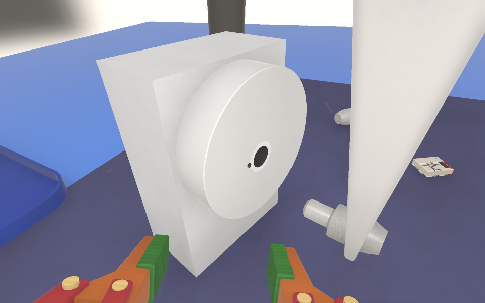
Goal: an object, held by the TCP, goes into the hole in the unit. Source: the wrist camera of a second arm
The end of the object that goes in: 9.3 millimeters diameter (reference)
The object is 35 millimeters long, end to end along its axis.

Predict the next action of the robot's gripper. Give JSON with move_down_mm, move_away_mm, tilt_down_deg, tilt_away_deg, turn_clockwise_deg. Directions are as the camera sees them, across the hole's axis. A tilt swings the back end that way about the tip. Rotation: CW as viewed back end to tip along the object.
{"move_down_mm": -10.9, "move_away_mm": -32.5, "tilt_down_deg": 3, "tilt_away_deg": -3, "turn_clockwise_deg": 0}

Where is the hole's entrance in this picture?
(260, 156)

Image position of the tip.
(305, 206)

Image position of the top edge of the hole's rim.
(266, 146)

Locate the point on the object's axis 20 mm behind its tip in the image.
(346, 225)

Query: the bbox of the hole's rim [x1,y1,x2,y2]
[253, 145, 267, 167]

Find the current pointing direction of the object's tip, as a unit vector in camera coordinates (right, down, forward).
[-0.79, -0.32, 0.53]

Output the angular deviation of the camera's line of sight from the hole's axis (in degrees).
59

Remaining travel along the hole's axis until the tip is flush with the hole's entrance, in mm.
16 mm

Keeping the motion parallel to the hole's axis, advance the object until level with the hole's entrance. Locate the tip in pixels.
(279, 192)

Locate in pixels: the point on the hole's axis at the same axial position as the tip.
(292, 171)

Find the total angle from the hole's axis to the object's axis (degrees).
4
